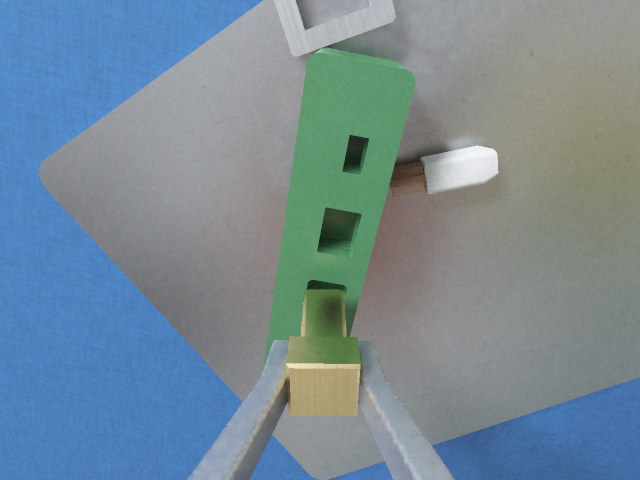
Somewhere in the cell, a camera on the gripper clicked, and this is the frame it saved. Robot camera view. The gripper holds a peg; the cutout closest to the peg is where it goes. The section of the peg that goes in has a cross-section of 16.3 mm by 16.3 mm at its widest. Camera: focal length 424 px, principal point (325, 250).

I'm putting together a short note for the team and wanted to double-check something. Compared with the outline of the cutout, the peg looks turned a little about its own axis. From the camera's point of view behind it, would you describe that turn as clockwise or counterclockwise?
Counterclockwise
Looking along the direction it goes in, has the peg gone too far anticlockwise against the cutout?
Yes
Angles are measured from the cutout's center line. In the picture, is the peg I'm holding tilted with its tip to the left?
Yes
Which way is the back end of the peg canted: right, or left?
It's canted right.
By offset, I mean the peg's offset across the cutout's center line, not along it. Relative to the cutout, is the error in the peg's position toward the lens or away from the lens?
Toward the lens
